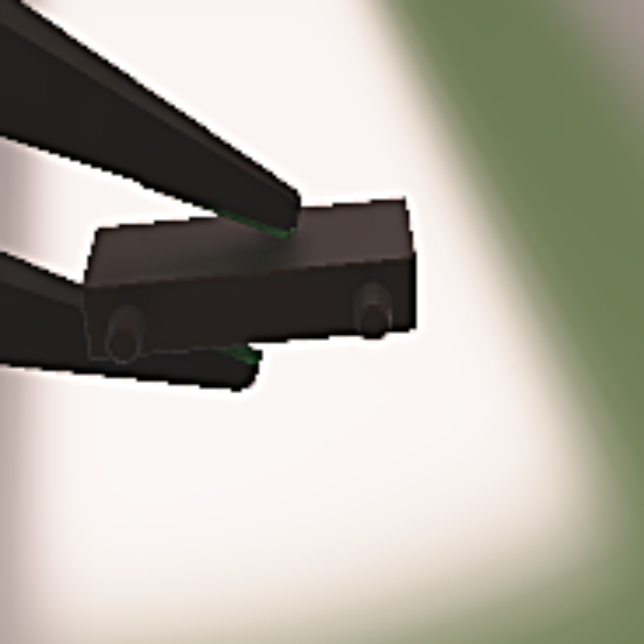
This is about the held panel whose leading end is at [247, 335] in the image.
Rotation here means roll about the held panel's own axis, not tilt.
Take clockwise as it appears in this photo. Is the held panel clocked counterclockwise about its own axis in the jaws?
yes

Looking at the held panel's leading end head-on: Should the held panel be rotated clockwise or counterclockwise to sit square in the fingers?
clockwise

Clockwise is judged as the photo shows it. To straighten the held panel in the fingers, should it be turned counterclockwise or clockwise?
clockwise
